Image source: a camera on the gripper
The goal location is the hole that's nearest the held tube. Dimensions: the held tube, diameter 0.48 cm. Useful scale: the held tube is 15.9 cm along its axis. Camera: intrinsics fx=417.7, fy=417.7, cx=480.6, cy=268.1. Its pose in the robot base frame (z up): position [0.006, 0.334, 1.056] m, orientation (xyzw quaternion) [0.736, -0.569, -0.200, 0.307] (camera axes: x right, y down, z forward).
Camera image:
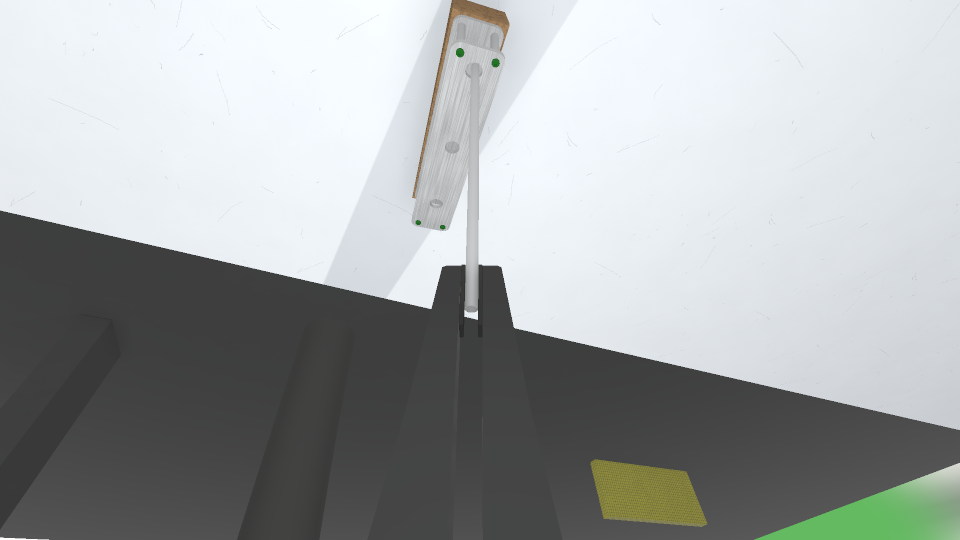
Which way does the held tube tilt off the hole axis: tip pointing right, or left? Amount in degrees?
0°

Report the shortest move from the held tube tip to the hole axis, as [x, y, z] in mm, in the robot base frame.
[-2.6, 0.1, -0.5]

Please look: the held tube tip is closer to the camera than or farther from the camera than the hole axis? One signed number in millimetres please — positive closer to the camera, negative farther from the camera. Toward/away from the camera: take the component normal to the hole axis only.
2.5

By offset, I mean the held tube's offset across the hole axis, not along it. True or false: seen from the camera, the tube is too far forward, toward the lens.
True

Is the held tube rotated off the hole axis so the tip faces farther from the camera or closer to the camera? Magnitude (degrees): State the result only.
0°

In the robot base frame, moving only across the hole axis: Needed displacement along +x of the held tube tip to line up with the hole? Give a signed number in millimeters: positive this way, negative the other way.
-2.6
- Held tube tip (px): (475, 66)
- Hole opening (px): (473, 70)
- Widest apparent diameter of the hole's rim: 18 px
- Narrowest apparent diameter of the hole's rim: 17 px
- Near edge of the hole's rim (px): (474, 62)
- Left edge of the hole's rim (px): (465, 70)
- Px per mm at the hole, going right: 1.7
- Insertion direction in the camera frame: [0.00, -0.81, 0.59]
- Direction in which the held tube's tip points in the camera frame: [0.00, -0.81, 0.59]
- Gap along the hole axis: 0.3 mm
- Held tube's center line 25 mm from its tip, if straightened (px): (474, 91)
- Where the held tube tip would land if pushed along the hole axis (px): (475, 66)
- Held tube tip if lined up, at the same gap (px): (473, 71)
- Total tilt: 0°
